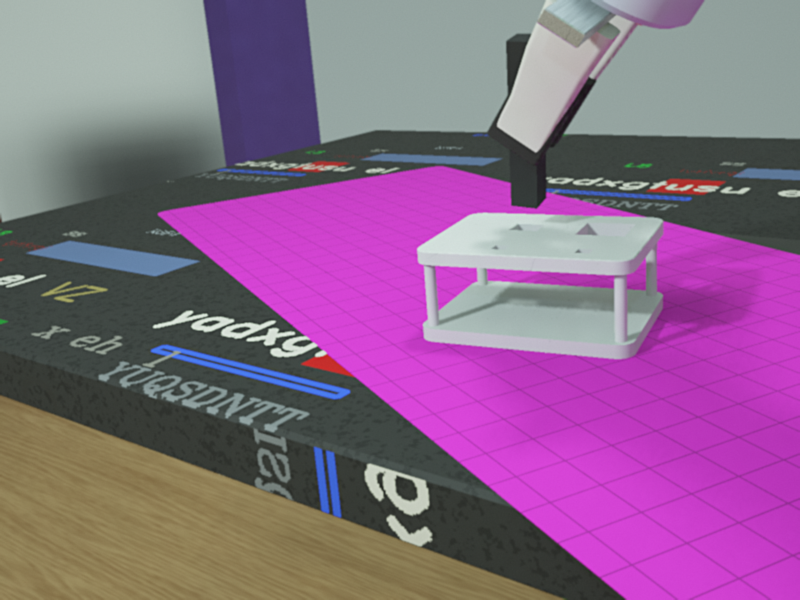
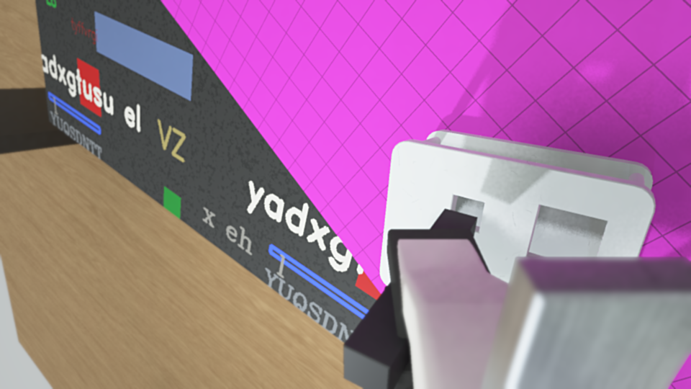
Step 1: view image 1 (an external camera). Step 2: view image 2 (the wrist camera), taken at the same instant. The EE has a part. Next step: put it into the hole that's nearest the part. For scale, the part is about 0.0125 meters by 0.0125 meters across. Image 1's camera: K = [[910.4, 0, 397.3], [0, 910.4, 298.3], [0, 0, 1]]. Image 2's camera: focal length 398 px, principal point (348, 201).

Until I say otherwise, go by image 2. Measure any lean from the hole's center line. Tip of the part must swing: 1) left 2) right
2
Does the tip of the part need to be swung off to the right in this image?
Yes.
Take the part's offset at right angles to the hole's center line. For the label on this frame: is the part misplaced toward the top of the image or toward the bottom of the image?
Bottom
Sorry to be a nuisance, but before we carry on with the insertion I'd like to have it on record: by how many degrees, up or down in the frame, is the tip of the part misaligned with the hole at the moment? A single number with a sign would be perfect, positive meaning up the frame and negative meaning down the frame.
+10°
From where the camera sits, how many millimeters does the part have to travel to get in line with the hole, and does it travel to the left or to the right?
2 mm, to the left
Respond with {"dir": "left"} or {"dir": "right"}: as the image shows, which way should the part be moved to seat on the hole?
{"dir": "left"}
